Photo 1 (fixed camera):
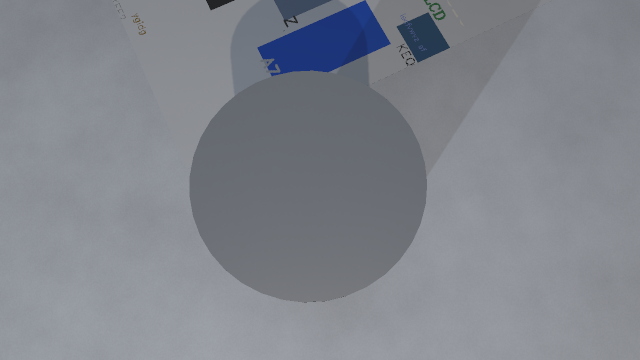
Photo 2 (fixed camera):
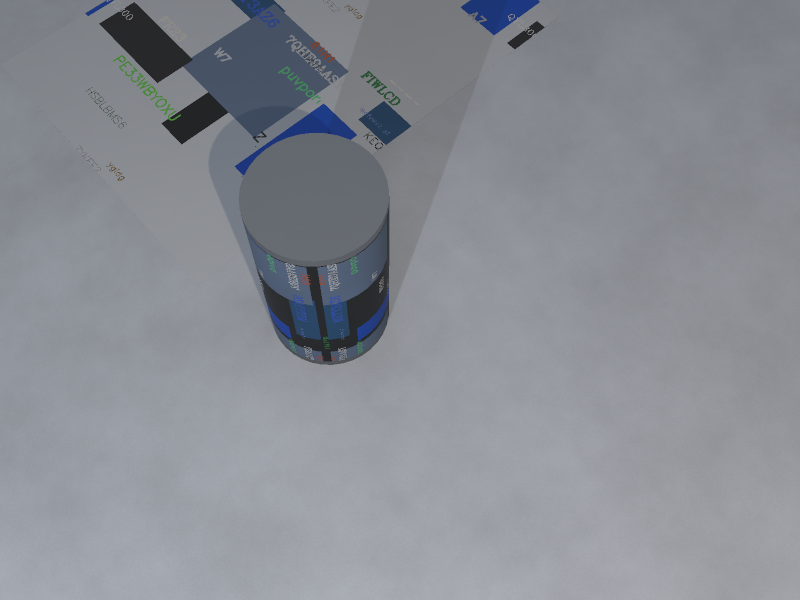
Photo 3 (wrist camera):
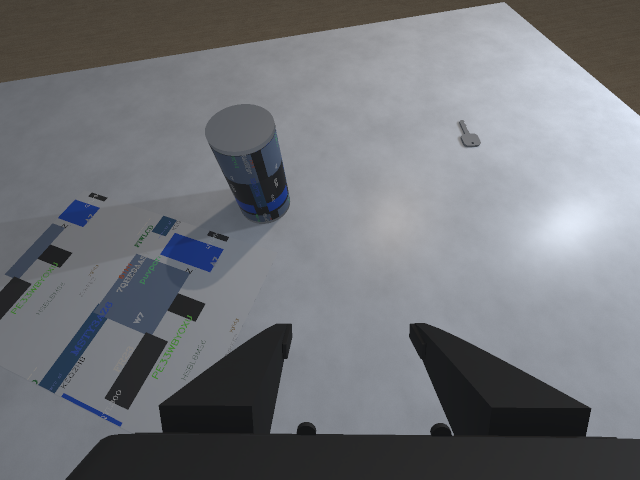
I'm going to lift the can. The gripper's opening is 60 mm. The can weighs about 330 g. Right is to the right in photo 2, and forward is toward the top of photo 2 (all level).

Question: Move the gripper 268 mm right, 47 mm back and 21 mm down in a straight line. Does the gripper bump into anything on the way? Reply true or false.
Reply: false
